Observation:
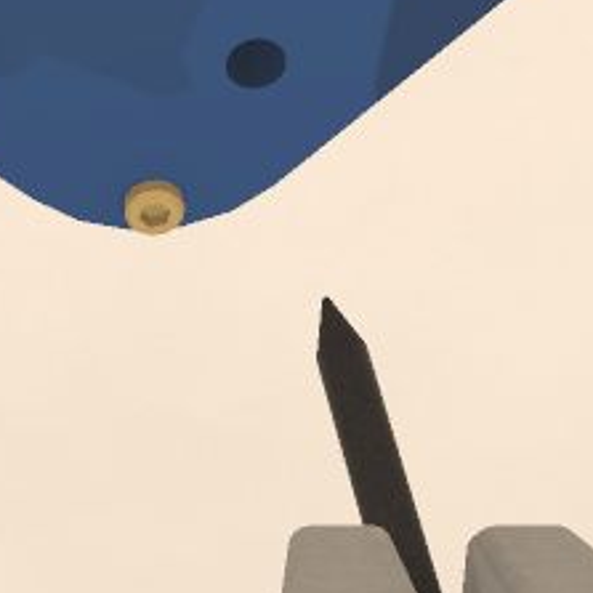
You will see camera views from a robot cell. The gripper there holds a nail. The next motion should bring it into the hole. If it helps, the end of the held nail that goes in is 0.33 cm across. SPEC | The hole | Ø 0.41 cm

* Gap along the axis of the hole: 17.4 mm
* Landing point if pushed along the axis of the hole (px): [304, 120]
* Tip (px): [325, 299]
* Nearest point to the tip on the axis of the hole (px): [274, 243]
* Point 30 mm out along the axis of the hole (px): [289, 391]

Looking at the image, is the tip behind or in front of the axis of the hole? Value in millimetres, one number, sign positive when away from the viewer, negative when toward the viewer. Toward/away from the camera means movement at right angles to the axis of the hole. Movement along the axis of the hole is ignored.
5.5
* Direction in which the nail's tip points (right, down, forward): [-0.13, -0.82, 0.55]
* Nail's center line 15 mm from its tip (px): [377, 474]
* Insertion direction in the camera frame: [-0.01, -0.83, 0.56]

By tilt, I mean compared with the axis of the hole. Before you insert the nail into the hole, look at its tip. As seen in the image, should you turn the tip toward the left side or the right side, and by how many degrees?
The right side, 7 degrees
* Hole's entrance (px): [255, 64]
